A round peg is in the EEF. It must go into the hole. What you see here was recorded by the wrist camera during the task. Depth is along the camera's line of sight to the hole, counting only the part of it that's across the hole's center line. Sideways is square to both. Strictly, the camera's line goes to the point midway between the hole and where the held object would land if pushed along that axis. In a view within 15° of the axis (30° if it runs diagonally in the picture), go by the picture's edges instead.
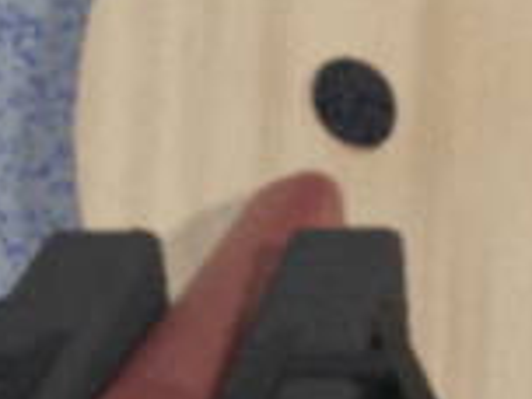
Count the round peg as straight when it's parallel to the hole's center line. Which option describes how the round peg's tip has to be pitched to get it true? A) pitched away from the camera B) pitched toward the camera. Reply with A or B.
B
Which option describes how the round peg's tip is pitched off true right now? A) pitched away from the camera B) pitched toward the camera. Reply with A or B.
A
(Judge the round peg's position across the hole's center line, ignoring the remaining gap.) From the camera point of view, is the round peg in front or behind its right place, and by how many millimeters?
Behind, 7.1 mm
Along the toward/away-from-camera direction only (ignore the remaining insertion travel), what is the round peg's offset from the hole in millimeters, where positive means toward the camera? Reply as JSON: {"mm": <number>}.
{"mm": -7.1}
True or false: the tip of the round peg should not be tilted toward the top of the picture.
True
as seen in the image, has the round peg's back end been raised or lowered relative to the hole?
it's been lowered.
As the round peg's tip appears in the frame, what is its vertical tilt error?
Tip tilted up
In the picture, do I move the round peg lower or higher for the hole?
Move it higher in the picture.
